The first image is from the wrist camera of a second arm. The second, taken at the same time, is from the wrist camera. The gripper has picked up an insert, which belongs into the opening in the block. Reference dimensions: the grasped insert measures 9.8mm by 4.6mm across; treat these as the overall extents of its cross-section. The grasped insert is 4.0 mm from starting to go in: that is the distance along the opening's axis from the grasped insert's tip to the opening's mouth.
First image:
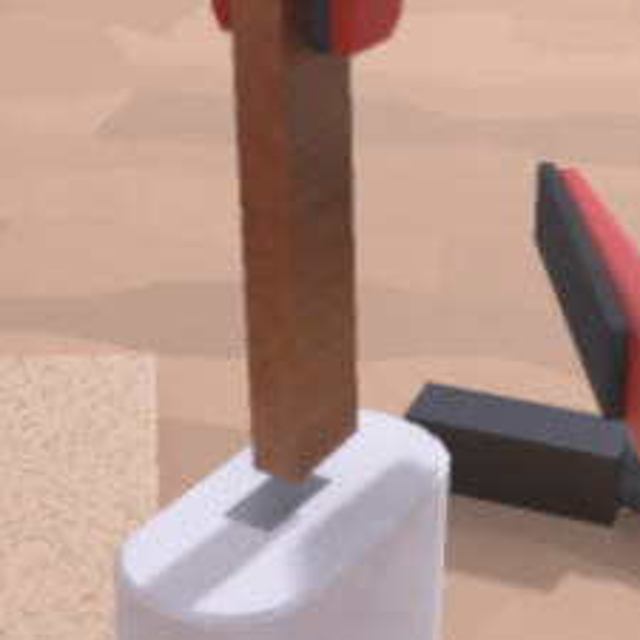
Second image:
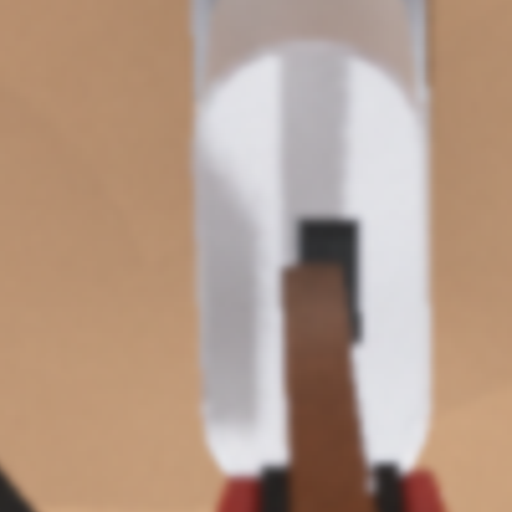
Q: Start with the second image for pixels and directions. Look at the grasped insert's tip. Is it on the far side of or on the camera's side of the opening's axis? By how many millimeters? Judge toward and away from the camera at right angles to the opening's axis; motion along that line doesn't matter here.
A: Far side, 2 mm

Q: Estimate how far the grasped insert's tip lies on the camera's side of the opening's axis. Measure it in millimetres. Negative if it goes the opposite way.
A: -2
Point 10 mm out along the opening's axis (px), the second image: (330, 324)
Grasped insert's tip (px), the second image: (311, 328)
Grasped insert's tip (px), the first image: (306, 450)
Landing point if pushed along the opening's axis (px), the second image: (311, 311)
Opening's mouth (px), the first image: (278, 497)

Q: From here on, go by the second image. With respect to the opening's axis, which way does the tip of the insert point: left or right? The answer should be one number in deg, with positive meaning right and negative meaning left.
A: -1.4
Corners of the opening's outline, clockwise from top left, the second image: (294, 218), (360, 217), (362, 345), (298, 346)
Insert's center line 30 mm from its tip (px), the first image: (295, 122)
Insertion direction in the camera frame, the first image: [-0.02, 0.92, 0.39]

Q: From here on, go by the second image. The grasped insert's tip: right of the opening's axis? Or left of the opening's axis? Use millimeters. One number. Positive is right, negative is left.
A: -1
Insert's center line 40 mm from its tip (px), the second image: (327, 502)
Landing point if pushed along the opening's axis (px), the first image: (305, 490)
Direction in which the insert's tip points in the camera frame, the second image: [-0.07, -0.35, 0.93]

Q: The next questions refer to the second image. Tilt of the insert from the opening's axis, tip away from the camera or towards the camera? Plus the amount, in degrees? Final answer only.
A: Away, 2.9°

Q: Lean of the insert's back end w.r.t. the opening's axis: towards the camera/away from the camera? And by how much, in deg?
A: Towards, 2.9°
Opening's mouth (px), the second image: (329, 282)
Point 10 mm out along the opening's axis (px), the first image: (279, 394)
